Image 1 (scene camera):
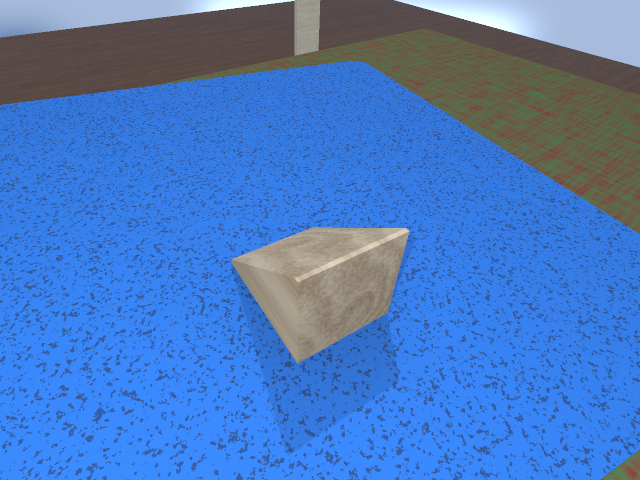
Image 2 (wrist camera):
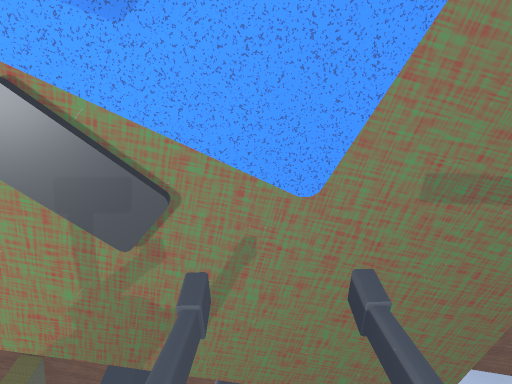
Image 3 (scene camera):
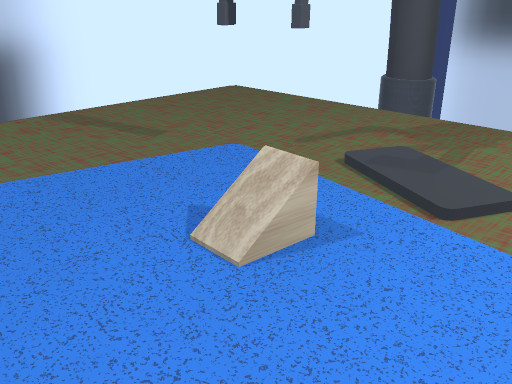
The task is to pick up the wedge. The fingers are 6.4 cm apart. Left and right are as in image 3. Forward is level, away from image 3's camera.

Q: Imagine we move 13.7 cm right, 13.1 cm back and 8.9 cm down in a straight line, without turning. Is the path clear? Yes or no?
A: Yes
